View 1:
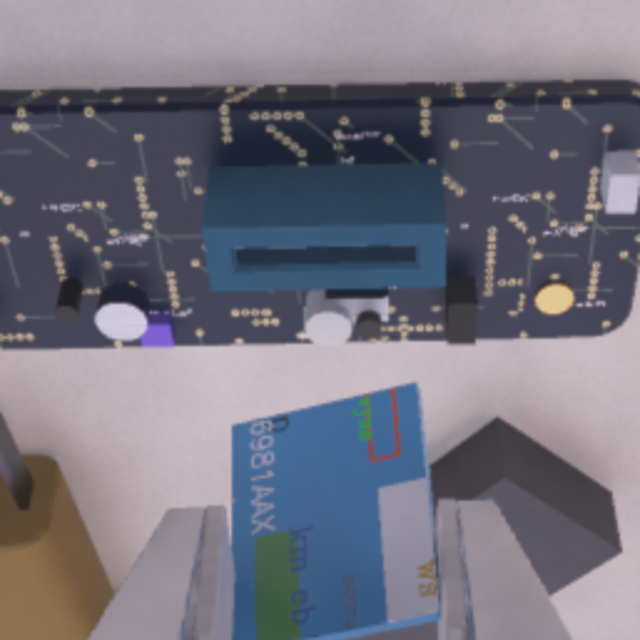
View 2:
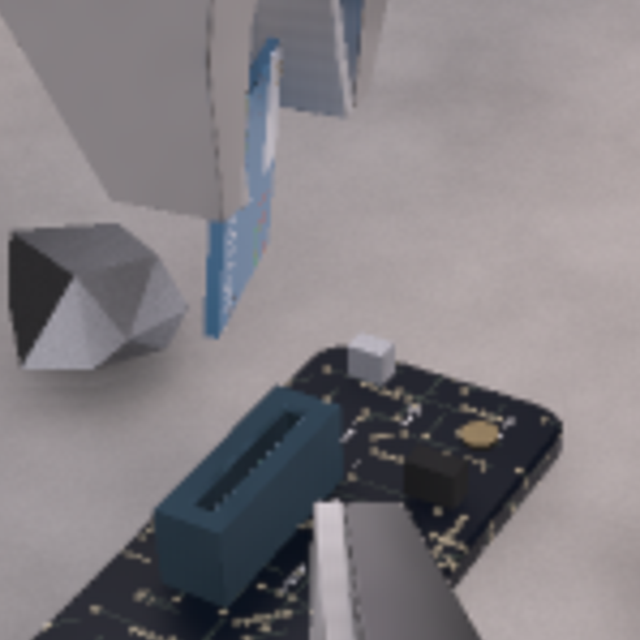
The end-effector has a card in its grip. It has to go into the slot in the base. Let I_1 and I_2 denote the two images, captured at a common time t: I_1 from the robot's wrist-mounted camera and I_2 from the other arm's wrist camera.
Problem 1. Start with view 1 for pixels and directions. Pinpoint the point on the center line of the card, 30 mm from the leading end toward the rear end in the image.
(335, 621)
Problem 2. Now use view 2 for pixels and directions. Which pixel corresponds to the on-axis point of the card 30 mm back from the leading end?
(248, 94)
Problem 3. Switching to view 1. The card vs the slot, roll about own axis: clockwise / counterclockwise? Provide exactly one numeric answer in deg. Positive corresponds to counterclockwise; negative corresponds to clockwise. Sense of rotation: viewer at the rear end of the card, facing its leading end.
16
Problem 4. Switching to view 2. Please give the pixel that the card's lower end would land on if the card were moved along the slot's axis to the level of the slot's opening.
(249, 455)
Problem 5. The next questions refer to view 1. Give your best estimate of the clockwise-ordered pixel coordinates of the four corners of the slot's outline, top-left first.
(235, 251), (416, 248), (416, 264), (237, 268)
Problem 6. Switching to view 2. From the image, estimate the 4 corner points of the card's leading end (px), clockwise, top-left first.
(253, 241), (268, 244), (218, 340), (203, 337)
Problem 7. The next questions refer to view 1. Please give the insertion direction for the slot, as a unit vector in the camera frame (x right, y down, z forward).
[-0.03, -0.75, 0.66]
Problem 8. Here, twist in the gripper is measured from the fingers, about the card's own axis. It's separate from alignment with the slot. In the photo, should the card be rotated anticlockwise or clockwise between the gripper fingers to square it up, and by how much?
It should be rotated 16° clockwise between the fingers.
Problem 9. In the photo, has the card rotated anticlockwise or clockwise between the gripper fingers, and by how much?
It has rotated 16° anticlockwise between the fingers.
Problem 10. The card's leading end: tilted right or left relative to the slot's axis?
left
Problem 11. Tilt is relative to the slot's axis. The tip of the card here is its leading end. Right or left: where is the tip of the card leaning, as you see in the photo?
left
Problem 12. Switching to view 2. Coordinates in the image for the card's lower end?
(236, 289)
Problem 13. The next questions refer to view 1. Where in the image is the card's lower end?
(325, 407)
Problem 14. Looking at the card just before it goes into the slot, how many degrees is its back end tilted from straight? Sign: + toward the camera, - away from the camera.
-6°
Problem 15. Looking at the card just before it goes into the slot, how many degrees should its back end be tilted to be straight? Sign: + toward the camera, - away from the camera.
+6°
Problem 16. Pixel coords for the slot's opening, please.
(326, 258)
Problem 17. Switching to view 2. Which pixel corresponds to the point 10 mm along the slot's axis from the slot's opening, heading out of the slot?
(245, 400)
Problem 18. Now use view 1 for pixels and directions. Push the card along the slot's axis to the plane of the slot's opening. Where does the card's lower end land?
(327, 258)
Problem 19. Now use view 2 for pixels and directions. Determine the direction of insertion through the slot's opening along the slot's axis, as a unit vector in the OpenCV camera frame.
[0.06, 0.78, 0.62]
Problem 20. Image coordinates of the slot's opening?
(249, 456)
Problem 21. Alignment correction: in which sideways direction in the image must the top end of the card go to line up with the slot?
Left
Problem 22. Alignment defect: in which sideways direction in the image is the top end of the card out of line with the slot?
Right
